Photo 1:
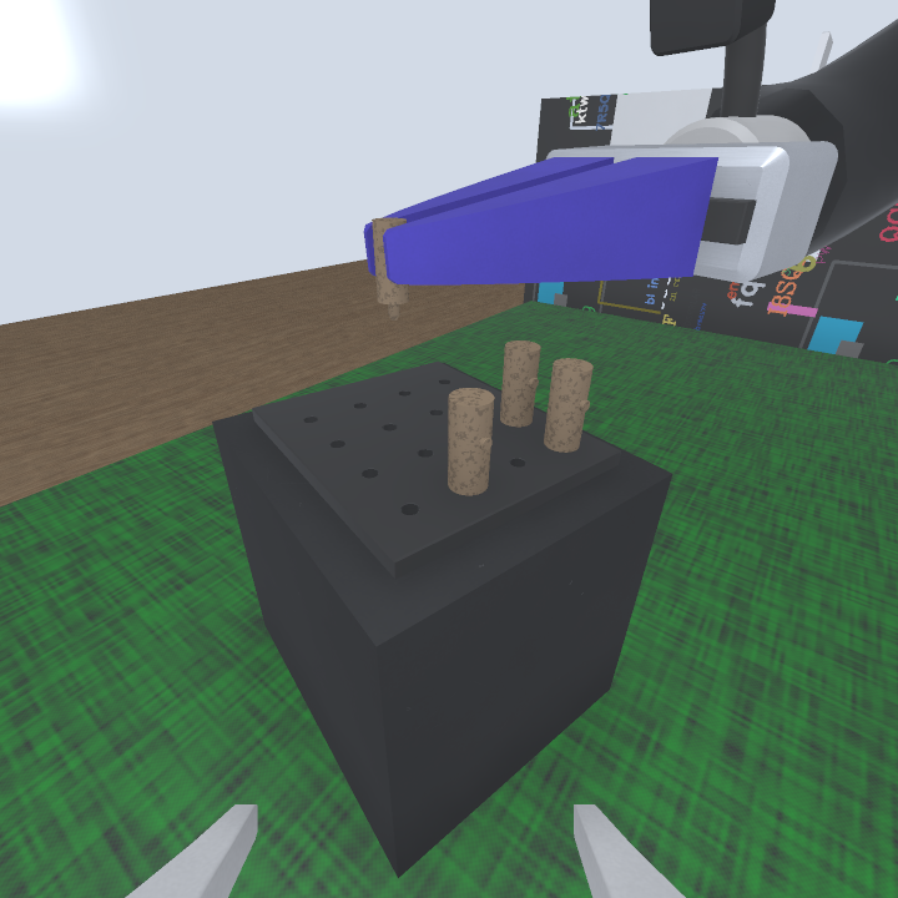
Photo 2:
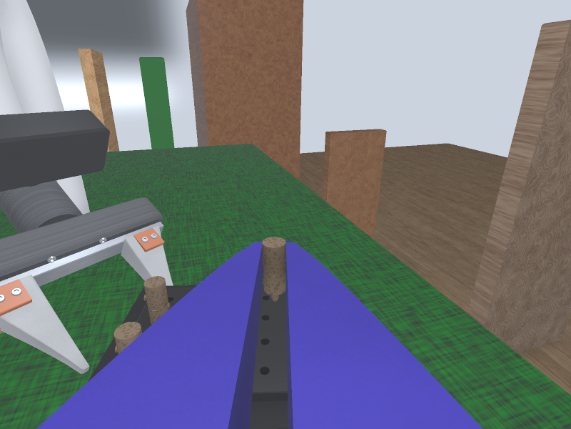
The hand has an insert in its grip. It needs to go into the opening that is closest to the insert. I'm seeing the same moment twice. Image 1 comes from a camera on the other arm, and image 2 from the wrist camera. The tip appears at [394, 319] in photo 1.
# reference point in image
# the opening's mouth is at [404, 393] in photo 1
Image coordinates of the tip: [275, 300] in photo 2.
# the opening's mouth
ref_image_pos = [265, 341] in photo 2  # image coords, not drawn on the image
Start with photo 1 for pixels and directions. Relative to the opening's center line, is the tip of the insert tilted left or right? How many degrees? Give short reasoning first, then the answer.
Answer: Tip at [394, 319]
20 mm back along its center line: [390, 250]
If it were straight, that would be at [391, 250]
The difference has a component of 0.3 px left
At about 3.53 px/mm, that's 0.3 / 3.53 = 0.1 mm
Its back end leans asin(0.1 / 20) = 0° that way
So: 0°

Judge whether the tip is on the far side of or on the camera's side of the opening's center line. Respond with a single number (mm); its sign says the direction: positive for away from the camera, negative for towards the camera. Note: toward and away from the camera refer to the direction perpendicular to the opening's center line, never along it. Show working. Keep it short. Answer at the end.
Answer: Photo 1: tip at [394, 319], opening at [404, 393]
Photo 2: tip at [275, 300], opening at [265, 341]
Let g be the gap along the axis, d the offset away from photo 1's camera, and s the offset to the right in photo 1
s ≈ -2.4 mm
In photo 1 it looks 22.3 mm out along the axis: 0.91 g + 0.4 d = 22.3
In photo 2 it looks 4.6 mm across the axis (right is positive): 0.84 d - 0.54 s = 4.6
Solving: g = 22.8 mm, d = 3.9 mm
So: 3.9

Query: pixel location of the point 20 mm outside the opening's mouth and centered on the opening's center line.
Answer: [402, 332]

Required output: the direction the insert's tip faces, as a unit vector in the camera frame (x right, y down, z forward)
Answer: [-0.01, 0.85, 0.52]

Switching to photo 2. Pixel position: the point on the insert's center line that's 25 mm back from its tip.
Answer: [274, 248]

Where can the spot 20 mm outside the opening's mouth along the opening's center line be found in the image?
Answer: [264, 305]

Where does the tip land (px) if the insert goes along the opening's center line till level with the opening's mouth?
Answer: [275, 341]

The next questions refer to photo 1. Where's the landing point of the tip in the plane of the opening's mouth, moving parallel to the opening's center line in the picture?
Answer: [397, 388]

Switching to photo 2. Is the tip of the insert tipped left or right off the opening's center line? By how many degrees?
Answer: right, 1°
